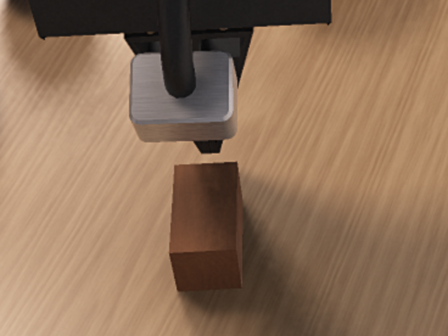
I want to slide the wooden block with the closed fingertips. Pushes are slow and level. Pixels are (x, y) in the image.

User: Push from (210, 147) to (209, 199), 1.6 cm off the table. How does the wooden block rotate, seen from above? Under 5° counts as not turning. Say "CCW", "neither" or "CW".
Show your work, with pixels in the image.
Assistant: In the image, it goes mostly down.
The center of mass is at (207, 225).
The push's line passes through the center of mass.
Pushing down, through the center of mass, slides it with almost no turn.
Answer: neither
